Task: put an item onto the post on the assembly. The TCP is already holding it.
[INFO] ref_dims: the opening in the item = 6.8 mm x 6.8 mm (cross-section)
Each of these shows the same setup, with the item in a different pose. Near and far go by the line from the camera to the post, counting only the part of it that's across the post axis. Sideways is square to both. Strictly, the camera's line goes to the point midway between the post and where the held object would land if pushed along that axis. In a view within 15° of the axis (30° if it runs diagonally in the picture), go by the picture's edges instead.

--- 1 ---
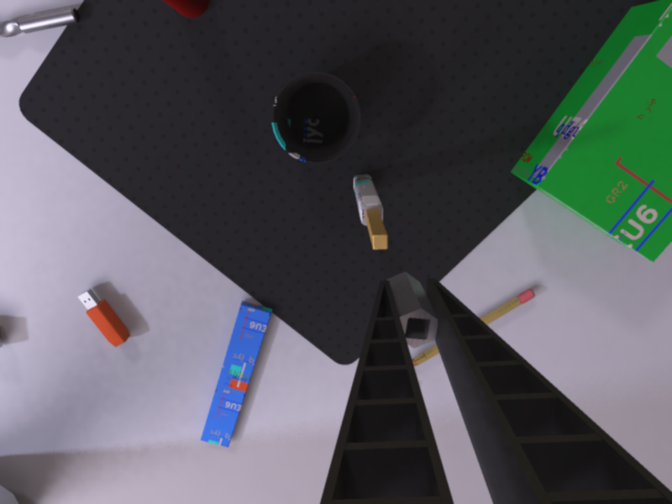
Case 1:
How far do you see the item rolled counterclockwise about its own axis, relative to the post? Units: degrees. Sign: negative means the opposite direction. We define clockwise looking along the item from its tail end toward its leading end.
-9
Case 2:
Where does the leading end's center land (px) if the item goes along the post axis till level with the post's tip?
(388, 249)
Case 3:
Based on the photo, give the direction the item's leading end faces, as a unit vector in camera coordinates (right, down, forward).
[-0.02, -0.33, 0.94]

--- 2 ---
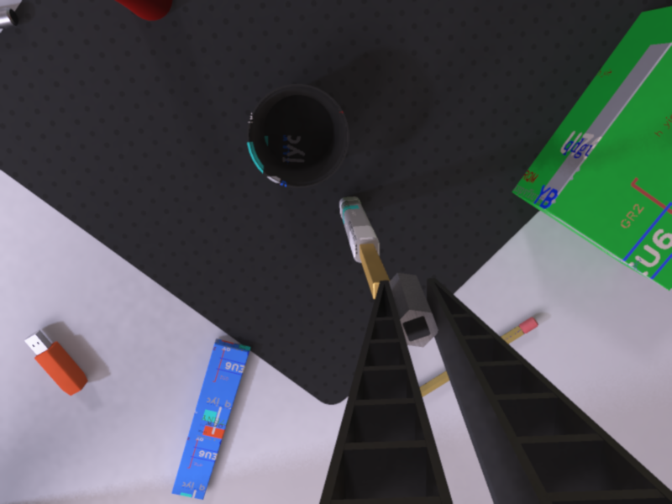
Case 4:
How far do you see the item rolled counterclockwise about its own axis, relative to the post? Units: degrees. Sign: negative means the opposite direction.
19
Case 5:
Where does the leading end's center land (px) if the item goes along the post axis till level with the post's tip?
(401, 284)
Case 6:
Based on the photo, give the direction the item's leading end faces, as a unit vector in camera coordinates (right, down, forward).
[0.00, -0.33, 0.94]

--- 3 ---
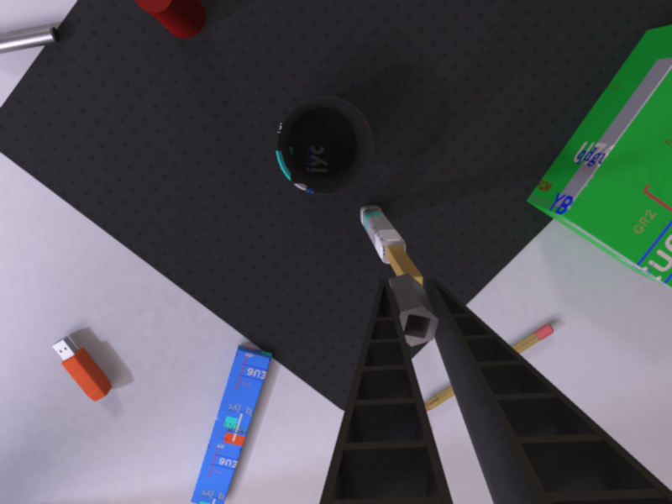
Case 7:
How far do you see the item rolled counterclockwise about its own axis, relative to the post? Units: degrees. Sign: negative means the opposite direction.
-15
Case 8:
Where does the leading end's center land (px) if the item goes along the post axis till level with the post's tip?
(396, 278)
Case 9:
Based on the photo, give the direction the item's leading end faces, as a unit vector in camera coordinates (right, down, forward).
[0.00, -0.29, 0.96]

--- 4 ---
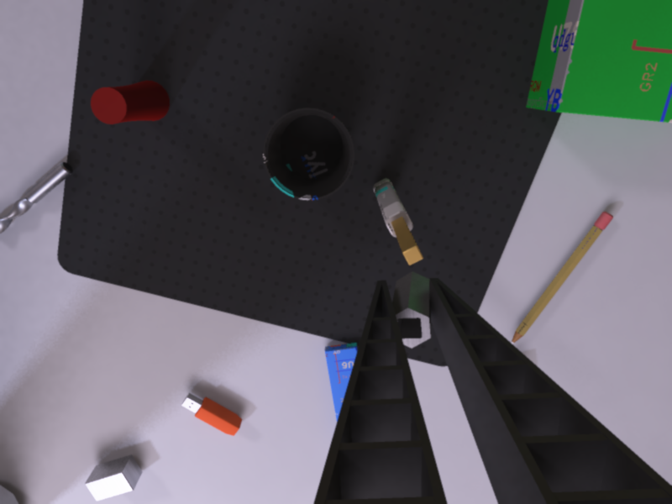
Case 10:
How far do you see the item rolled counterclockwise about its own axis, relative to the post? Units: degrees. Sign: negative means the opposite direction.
-22
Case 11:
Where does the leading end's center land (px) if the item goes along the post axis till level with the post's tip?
(403, 260)
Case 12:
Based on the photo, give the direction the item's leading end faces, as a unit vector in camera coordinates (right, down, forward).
[0.19, -0.33, 0.92]

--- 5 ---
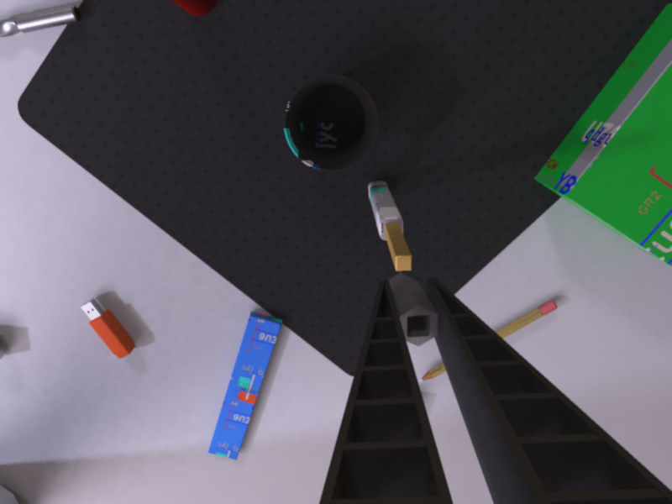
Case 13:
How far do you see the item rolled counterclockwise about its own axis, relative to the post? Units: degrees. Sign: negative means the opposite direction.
0
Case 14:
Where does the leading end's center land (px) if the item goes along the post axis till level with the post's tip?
(392, 263)
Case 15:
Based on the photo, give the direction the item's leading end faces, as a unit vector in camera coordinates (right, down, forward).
[-0.05, -0.29, 0.96]

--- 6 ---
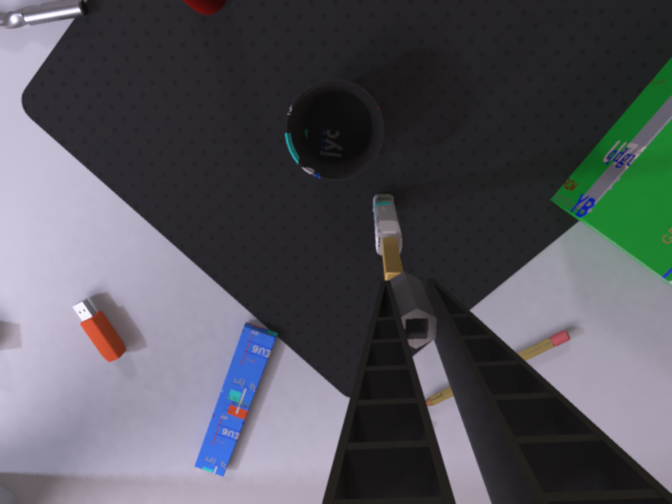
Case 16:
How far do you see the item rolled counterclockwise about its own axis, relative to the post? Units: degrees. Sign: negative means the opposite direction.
1
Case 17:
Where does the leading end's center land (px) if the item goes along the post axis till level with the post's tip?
(402, 280)
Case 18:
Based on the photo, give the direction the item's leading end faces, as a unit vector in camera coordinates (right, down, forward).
[0.00, -0.33, 0.94]

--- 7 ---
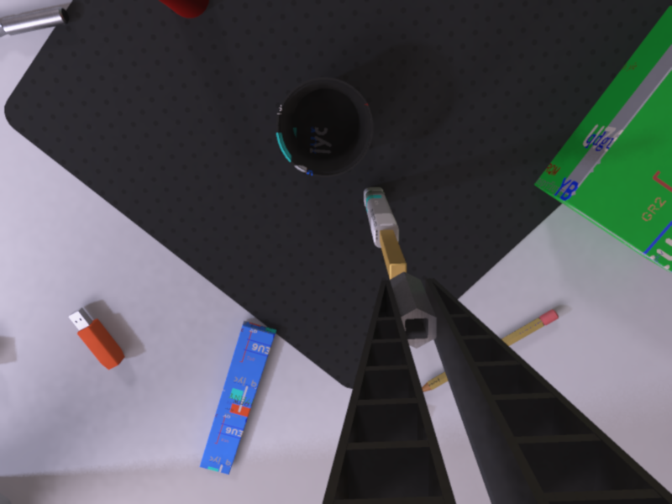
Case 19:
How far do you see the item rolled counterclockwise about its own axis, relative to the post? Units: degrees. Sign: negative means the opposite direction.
0
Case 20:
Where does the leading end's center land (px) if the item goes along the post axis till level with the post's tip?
(398, 271)
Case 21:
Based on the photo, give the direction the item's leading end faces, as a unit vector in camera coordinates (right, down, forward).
[0.00, -0.33, 0.94]

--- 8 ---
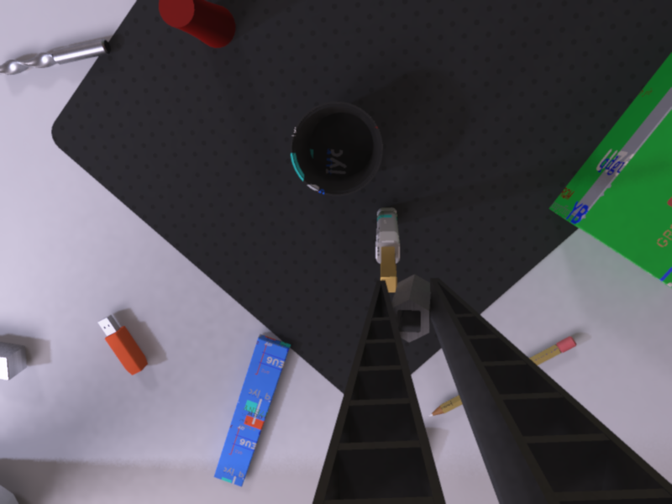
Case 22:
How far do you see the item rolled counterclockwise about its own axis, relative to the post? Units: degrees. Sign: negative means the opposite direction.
0
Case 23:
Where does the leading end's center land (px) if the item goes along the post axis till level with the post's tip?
(411, 273)
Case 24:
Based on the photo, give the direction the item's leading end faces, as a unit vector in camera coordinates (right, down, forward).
[0.22, -0.21, 0.95]
